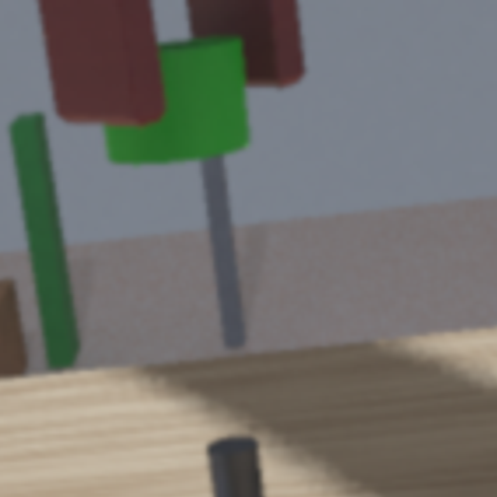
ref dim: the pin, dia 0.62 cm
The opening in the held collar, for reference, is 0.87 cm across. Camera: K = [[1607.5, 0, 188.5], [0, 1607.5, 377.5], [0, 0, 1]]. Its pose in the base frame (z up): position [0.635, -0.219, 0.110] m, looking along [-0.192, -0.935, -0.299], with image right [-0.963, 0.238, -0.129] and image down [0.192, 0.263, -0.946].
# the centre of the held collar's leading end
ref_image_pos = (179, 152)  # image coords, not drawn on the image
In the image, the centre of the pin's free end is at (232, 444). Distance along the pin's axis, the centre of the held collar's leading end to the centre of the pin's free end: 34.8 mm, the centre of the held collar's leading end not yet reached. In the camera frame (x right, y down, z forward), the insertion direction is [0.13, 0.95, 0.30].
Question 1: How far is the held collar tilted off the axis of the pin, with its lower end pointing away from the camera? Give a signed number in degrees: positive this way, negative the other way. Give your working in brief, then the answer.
If it were straight, the held collar would be seen about 81° from end-on
It's seen about 82° from end-on
Its rear end leans 82 - 81 = 1° away from the camera, so its lower end points towards the camera
=> -1

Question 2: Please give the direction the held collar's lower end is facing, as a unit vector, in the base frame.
[0.02, 0.02, -1.00]

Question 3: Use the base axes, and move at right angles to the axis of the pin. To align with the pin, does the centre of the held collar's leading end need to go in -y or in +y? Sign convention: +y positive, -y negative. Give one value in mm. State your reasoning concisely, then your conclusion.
Move right ≈ 1.7 mm, along [-0.98, 0.22, 0.00]
Move away from the camera ≈ -1.9 mm, along [-0.22, -0.98, 0.00]
y: 1.7 × 0.22 + -1.9 × -0.98 = 2.2 mm
=> +2.2

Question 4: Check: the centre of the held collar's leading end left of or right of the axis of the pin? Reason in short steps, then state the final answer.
Lower end at (179, 152), pin at (232, 444)
Gap along the axis ≈ 34.8 mm
Pushed straight on, it lands at (217, 440)
Its miss has a component of 14.0 px left
Scale that way ≈ 8.44 px/mm
Offset = 14.0 / 8.44 = 1.7 mm
=> left

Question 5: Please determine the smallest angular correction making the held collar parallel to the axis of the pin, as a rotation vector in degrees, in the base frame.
[-1, 1, 0]

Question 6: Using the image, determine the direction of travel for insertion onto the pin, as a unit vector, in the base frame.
[0.00, 0.00, -1.00]

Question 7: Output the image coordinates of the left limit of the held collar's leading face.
(107, 160)

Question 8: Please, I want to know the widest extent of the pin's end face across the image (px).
52 px

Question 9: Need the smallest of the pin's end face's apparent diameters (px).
18 px

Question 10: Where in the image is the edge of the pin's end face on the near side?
(233, 453)

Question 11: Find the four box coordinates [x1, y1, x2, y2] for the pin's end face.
[206, 435, 258, 454]

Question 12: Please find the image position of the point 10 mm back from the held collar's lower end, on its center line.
(169, 62)

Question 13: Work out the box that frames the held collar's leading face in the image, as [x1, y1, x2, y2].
[107, 140, 250, 165]

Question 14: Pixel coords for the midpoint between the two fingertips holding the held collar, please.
(183, 103)

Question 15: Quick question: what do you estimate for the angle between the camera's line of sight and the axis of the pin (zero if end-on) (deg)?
70°

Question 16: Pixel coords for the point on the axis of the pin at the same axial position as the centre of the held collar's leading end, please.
(194, 153)

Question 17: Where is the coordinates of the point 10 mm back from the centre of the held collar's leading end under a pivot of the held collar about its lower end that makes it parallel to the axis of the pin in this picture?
(167, 63)
